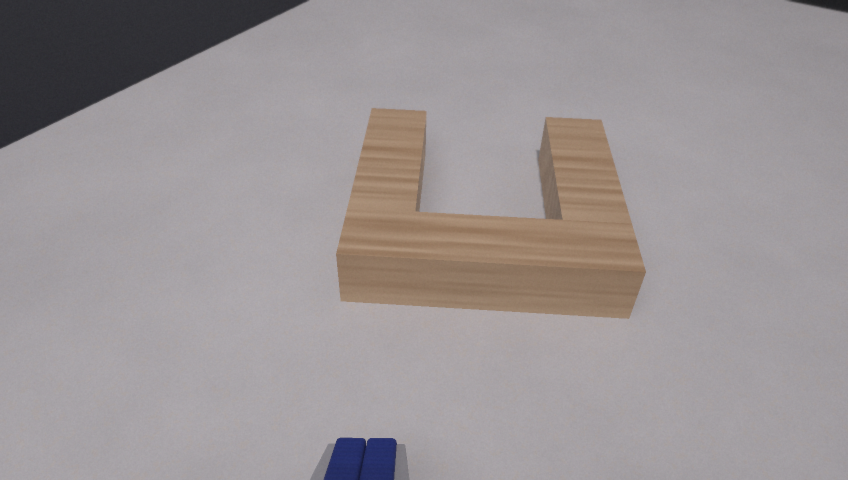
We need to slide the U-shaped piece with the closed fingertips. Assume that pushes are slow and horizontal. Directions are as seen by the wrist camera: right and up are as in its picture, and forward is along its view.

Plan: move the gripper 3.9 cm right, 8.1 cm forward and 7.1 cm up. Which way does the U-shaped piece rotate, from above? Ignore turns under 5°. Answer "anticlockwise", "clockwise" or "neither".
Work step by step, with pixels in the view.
The push goes from [366, 470] to [495, 189].
In the view, it goes mostly up.
The center of mass is at [485, 212]. Projected to the push's height, it's at [485, 207].
The push's line passes through the center of mass.
Pushing up, through the center of mass, slides it with almost no turn.
Answer: neither
